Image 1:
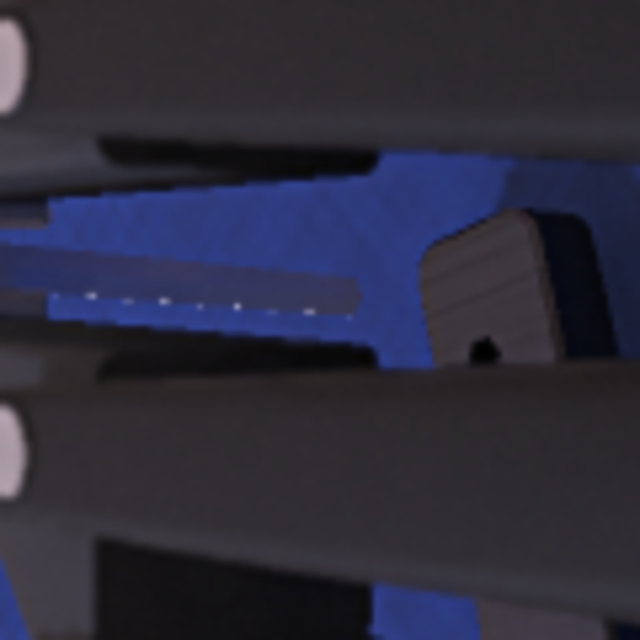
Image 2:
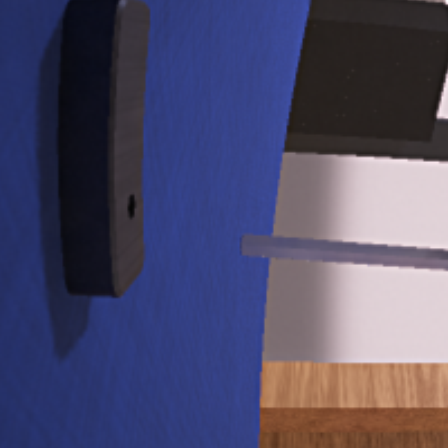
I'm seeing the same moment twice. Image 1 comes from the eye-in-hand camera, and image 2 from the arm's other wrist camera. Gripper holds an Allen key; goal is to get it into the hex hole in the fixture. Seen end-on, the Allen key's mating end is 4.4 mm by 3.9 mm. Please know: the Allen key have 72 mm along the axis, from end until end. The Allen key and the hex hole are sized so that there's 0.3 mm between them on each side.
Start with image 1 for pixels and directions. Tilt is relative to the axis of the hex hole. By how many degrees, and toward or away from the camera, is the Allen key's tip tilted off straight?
4.6 degrees, away from the camera.
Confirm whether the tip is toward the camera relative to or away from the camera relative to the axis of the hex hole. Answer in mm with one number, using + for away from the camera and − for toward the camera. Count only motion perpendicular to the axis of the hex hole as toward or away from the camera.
-1
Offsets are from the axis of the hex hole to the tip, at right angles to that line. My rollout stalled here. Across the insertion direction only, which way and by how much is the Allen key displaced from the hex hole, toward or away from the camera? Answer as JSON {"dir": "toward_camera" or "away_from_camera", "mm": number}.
{"dir": "toward_camera", "mm": 1}
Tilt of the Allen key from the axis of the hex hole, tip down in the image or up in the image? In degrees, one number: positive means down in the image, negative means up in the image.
2.0
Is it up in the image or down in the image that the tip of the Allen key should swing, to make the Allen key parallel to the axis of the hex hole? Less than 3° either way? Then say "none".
none
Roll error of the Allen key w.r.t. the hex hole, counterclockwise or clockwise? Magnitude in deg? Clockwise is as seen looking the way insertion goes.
Hard to tell from this view: somewhere between 26.0° clockwise and 17.0° counterclockwise. A closer look or another angle would help.
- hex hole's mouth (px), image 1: x=484, y=358
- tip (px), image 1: x=348, y=296
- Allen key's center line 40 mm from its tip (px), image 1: x=25, y=269
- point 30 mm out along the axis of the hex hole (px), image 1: x=281, y=360
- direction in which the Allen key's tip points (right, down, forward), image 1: [0.84, 0.07, 0.54]
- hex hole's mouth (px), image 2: x=131, y=206
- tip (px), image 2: x=242, y=244
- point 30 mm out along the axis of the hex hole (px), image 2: x=285, y=211
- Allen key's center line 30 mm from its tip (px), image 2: x=403, y=256
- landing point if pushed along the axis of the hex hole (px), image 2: x=128, y=240
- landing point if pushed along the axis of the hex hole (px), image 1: x=493, y=300
